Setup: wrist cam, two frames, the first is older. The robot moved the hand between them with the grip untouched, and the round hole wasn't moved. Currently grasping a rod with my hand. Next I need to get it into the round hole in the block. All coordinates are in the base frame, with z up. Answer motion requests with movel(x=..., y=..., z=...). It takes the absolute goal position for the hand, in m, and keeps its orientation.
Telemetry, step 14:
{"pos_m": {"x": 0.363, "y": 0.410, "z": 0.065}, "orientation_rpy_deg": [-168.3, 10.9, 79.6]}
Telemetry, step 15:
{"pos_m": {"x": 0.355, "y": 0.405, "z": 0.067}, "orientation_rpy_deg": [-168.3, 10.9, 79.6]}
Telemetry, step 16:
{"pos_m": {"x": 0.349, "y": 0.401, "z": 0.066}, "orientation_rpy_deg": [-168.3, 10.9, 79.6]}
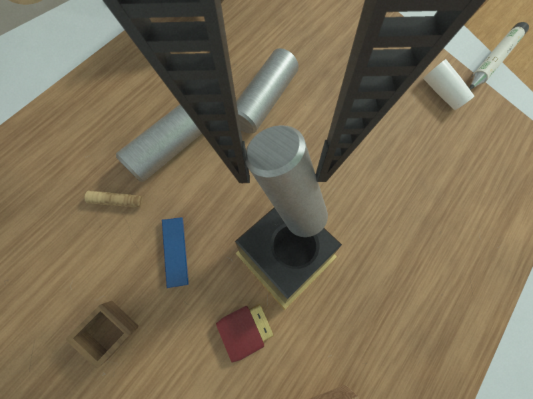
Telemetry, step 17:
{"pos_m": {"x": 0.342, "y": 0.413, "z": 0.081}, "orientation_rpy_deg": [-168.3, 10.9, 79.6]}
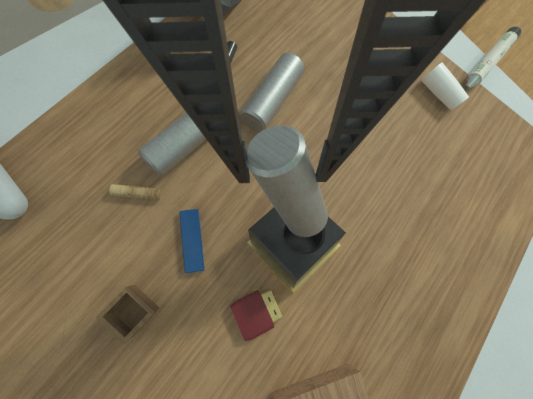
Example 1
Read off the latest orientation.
[-168.3, 10.9, 79.6]

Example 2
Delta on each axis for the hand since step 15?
{"x": -0.013, "y": 0.008, "z": 0.014}
